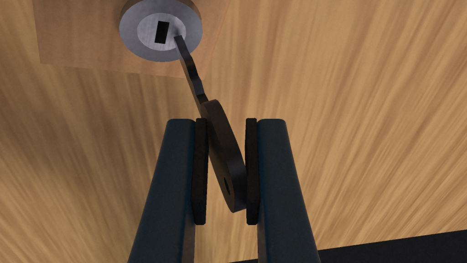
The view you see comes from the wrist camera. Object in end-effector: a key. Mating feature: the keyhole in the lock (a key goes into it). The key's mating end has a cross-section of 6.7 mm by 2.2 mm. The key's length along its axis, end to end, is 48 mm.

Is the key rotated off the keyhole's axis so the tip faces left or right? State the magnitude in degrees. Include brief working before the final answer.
Tip at [177, 38]
30 mm back along its center line: [213, 130]
If it were straight, that would be at [185, 131]
The difference has a component of 28.4 px right
At about 4.46 px/mm, that's 28.4 / 4.46 = 6.4 mm
Its back end leans asin(6.4 / 30) = 12° that way, so its tip points left
Answer: left, 12°
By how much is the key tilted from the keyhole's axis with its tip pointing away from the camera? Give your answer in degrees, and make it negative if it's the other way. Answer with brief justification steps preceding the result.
If it were straight, the key would be seen about 42° from end-on
It's seen about 46° from end-on
Its back end leans 46 - 42 = 4° away from the camera, so its tip points toward the camera
Answer: -4
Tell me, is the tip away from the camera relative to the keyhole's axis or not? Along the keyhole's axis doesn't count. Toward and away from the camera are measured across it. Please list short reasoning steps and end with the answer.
Tip at [177, 38], keyhole at [161, 32]
Gap along the axis ≈ 1.4 mm
Pushed straight in, it lands at [177, 35]
Its miss has a component of 3.0 px away from the camera
Scale that way ≈ 2.94 px/mm
Offset = 3.0 / 2.94 = 1.0 mm
Answer: yes
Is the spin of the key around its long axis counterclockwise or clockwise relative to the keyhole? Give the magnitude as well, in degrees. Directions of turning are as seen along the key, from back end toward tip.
counterclockwise, 17°
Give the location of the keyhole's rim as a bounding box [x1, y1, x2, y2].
[154, 20, 169, 43]
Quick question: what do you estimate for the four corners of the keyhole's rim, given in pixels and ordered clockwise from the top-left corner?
[158, 20], [169, 22], [165, 43], [154, 42]
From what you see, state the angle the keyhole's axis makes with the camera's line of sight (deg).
41°
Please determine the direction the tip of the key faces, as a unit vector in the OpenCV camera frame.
[-0.34, -0.81, 0.48]
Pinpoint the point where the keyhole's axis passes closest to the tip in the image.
[161, 36]
